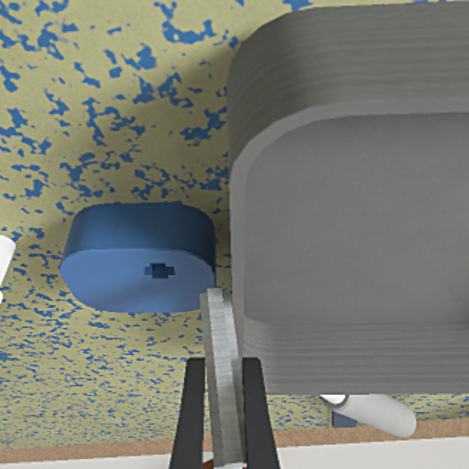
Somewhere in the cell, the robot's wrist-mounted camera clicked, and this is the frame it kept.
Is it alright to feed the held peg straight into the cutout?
Not yet. Swing the held peg's tail end 6° left, pivoting on its tip. Shift the held peg 14.4 mm left and 3.8 mm away from the camera. Then slide it straight in.

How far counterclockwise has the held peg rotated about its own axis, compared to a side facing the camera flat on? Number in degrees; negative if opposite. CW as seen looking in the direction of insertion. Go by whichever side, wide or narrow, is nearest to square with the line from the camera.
-2
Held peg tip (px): [214, 295]
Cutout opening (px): [158, 271]
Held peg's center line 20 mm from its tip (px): [224, 385]
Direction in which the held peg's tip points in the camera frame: [-0.10, -0.70, 0.71]
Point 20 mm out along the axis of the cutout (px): [150, 351]
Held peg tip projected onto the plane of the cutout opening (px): [214, 266]
